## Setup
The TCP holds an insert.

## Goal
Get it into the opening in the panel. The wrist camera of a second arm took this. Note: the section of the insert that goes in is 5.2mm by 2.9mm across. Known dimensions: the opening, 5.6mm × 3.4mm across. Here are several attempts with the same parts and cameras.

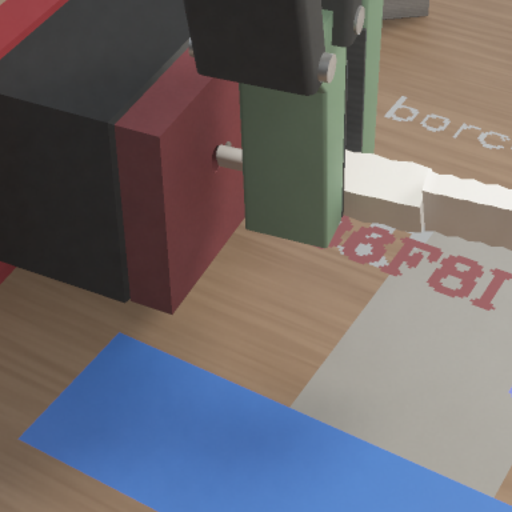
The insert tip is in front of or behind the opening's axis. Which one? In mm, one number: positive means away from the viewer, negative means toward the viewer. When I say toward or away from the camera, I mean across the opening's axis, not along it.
-1
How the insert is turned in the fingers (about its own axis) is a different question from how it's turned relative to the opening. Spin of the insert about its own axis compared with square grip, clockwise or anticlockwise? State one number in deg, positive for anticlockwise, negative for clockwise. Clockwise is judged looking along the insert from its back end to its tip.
20
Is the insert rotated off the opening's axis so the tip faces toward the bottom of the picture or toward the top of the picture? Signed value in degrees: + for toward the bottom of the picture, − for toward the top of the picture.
2
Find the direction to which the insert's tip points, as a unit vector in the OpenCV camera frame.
[-0.91, -0.17, 0.37]
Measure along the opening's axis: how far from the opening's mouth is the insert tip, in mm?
1 mm

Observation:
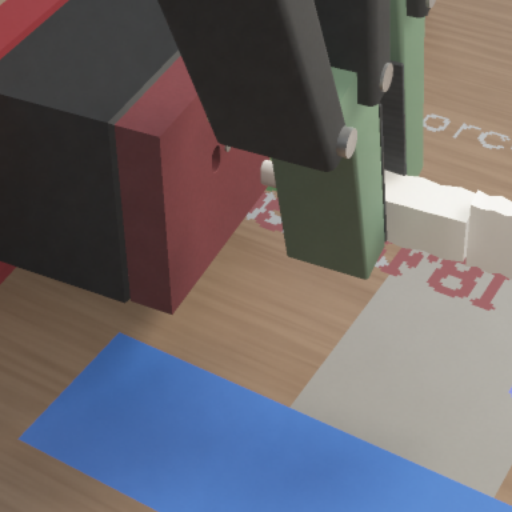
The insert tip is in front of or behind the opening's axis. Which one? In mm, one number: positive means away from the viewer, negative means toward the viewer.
0
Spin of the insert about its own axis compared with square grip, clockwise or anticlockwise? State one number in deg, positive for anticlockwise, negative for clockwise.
-10
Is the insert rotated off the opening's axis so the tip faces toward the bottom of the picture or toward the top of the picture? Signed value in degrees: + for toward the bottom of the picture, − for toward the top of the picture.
0
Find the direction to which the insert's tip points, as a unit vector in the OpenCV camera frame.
[-0.88, -0.20, 0.44]
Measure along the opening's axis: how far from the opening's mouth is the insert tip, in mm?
10 mm

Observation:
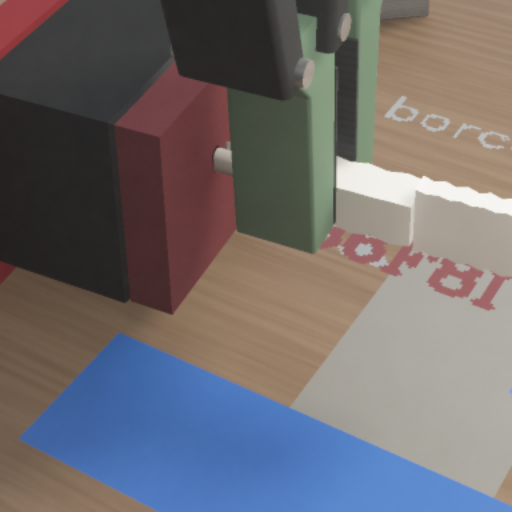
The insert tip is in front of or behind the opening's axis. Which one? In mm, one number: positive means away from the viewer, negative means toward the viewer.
0
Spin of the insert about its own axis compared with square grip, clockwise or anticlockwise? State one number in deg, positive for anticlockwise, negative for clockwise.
0
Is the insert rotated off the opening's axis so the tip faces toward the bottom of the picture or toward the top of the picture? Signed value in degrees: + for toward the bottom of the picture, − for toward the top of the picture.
0
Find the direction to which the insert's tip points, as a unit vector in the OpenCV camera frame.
[-0.87, -0.20, 0.44]
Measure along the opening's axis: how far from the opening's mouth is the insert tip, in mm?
0 mm
